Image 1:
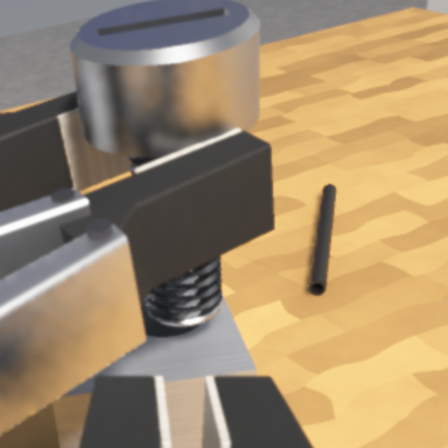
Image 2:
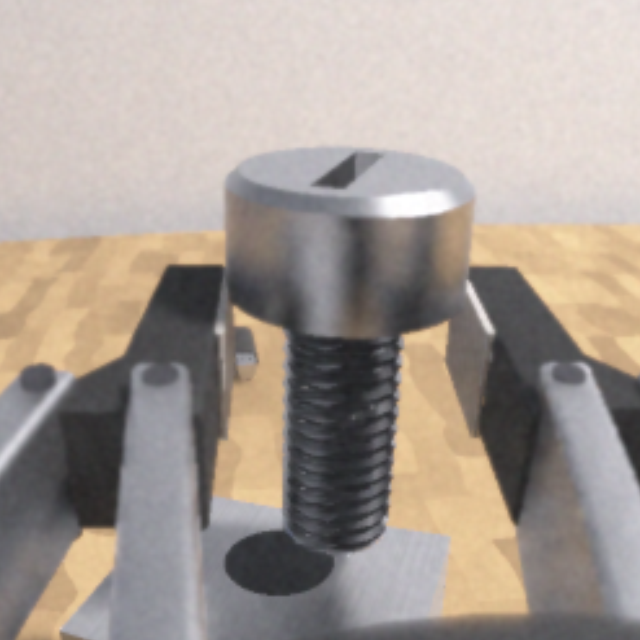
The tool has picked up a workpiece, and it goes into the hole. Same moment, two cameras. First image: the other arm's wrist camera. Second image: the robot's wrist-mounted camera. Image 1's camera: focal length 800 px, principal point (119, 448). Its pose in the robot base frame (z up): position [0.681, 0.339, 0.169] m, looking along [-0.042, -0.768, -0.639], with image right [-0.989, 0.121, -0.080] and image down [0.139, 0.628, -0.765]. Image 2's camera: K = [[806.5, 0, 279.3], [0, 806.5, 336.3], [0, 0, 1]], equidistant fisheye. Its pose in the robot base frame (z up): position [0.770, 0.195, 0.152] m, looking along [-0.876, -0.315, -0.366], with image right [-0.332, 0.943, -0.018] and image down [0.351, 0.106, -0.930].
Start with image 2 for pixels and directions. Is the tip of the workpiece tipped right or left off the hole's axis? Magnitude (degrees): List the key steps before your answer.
Tip at (334, 524)
50 mm back along its center line: (347, 268)
If it were straight, that would be at (337, 263)
The difference has a component of 8.4 px right
At about 6.32 px/mm, that's 8.4 / 6.32 = 1.3 mm
Its back end leans asin(1.3 / 50) = 1° that way, so its tip points left
So: 1 degree left

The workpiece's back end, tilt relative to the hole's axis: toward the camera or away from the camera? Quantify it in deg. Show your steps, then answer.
Tip at (334, 524)
50 mm back along its center line: (347, 268)
If it were straight, that would be at (337, 263)
The difference has a component of 5.0 px toward the camera
At about 1.82 px/mm, that's 5.0 / 1.82 = 2.7 mm
Its back end leans asin(2.7 / 50) = 3° that way, so its tip points away from the camera
So: 3 degrees toward

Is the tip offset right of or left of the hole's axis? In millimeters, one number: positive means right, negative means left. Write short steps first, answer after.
Tip at (334, 524), hole at (279, 561)
Gap along the axis ≈ 8.1 mm
Pushed straight in, it lands at (333, 559)
Its miss has a component of 54.8 px right
Scale that way ≈ 5.26 px/mm
Offset = 54.8 / 5.26 = 10.4 mm
So: 10.4
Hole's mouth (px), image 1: (165, 316)
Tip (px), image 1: (184, 305)
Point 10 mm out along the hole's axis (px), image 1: (163, 283)
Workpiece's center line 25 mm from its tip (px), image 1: (177, 214)
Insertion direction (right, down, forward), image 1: [0.08, 0.77, 0.64]
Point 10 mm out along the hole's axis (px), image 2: (278, 518)
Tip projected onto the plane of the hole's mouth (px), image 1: (185, 333)

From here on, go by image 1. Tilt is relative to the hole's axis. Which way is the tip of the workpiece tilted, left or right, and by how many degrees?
Right, 2 degrees

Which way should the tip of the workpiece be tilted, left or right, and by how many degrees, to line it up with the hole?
Left, 2 degrees

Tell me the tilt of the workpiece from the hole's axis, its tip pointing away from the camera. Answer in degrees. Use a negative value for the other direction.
3

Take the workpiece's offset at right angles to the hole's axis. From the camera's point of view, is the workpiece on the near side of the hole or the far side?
The near side.

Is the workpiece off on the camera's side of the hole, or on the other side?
the camera's side
